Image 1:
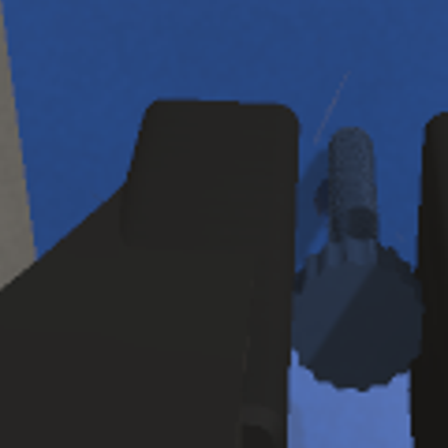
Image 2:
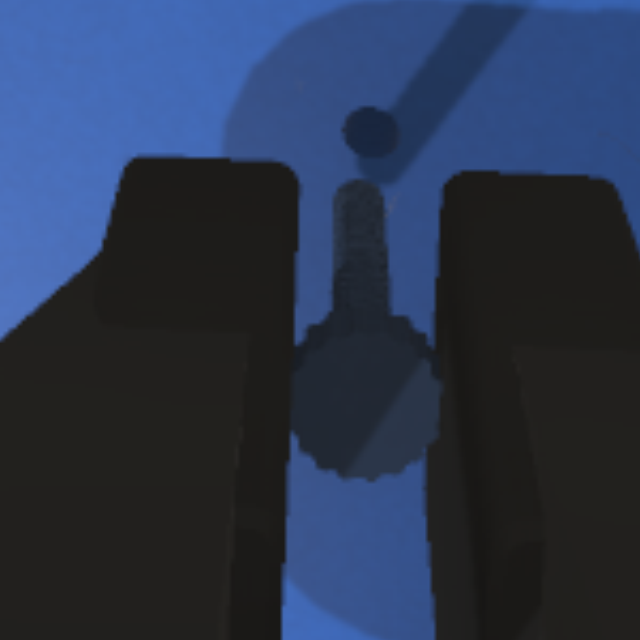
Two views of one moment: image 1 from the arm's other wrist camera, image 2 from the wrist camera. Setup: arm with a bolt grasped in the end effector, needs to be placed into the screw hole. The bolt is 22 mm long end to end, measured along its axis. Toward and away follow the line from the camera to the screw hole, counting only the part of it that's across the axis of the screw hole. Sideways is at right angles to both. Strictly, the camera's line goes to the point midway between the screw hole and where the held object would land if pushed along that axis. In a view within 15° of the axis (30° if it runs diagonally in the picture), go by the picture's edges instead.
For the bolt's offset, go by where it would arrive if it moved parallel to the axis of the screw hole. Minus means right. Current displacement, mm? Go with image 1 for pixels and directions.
-2.3 mm
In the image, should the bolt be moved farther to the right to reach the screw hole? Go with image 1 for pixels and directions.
No
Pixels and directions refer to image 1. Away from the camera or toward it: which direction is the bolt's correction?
Away from the camera.
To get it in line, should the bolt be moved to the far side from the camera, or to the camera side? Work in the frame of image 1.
To the far side from the camera, 3.0 mm.
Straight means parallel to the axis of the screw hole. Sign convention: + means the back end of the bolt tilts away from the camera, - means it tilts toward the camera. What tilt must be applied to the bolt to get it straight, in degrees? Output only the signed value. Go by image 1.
-4
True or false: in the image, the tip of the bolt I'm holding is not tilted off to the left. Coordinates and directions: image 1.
True
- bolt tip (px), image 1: [350, 146]
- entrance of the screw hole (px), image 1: [339, 199]
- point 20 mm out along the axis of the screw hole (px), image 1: [396, 310]
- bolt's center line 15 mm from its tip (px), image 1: [354, 261]
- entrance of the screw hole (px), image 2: [371, 132]
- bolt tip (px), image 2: [358, 203]
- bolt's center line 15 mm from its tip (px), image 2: [362, 332]
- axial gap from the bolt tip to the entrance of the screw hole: 1.3 mm
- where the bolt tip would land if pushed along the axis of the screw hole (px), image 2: [361, 190]
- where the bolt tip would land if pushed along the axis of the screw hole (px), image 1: [347, 141]
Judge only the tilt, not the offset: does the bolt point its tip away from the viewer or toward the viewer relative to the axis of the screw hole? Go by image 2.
away
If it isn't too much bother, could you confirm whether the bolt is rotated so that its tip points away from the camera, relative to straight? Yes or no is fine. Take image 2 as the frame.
Yes
